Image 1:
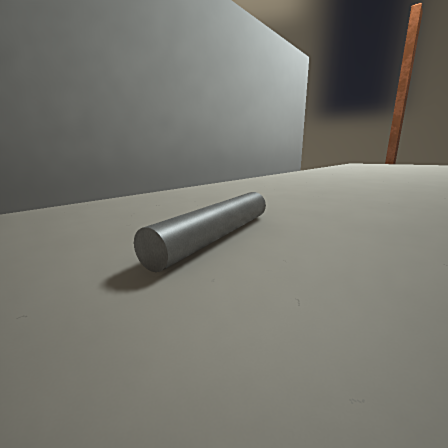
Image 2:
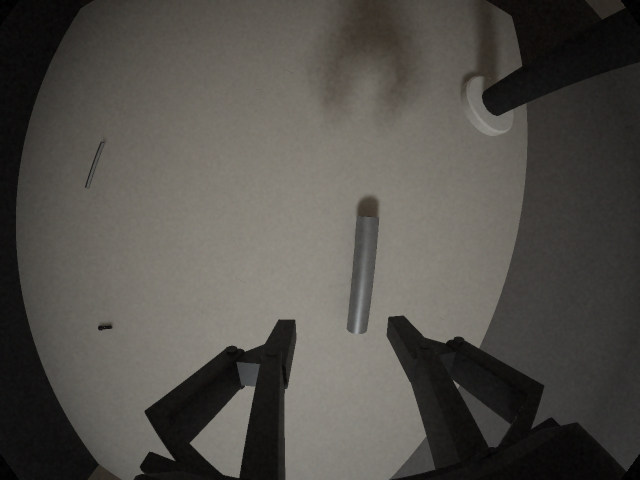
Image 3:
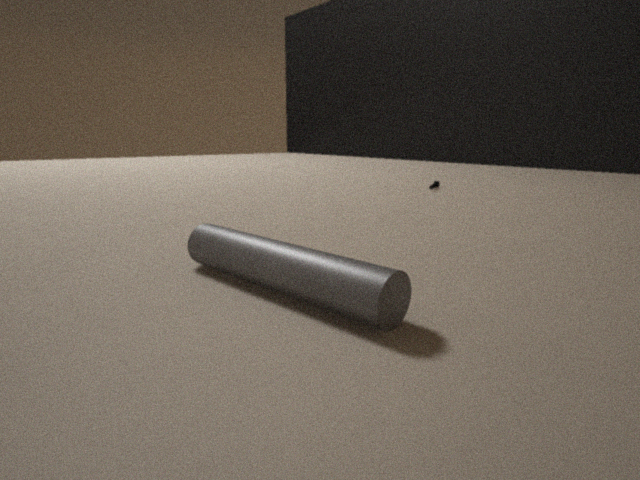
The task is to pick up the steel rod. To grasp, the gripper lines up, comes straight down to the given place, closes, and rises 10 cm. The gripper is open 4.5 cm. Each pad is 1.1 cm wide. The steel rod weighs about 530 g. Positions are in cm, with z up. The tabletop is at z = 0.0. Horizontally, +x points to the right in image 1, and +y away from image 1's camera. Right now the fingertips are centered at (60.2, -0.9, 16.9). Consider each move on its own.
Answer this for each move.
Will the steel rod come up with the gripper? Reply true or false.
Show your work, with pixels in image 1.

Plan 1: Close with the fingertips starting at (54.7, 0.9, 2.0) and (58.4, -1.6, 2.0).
Open fingertips: (173, 216) and (228, 227)
Their height above the table: 2.0 cm
Way in: clear.
The fingers overlap it by 0.5 cm from their tips.
They meet a corner or a slope.
That's too steep for friction to hold.
Answer: false

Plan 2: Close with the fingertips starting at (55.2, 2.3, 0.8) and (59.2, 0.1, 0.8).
Open fingertips: (186, 227) and (239, 236)
Their height above the table: 0.8 cm
Way in: clear.
The fingers overlap it by 1.7 cm from their tips.
Width at the pads: 2.5 cm
Once gripped, the pads press on it head-on.
Weight: about 530 g
Center of mass: (217, 220), 1.3 cm horizontally from the middle of where it's gripped
The pads can hold that.
Answer: true

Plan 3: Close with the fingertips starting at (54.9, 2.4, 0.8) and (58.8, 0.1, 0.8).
Open fingertips: (181, 227) and (234, 236)
Their height above the table: 0.8 cm
Way in: clear.
The fingers overlap it by 1.8 cm from their tips.
Width at the pads: 2.4 cm
Once gripped, the pads press on it head-on.
Weight: about 530 g
Center of mass: (217, 220), 1.4 cm horizontally from the middle of where it's gripped
The pads can hold that.
Answer: true

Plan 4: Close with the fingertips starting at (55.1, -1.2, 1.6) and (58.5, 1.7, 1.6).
Open fingertips: (174, 231) and (229, 218)
Their height above the table: 1.6 cm
Way in: a finger hits the steel rod at (168, 220).
Answer: false
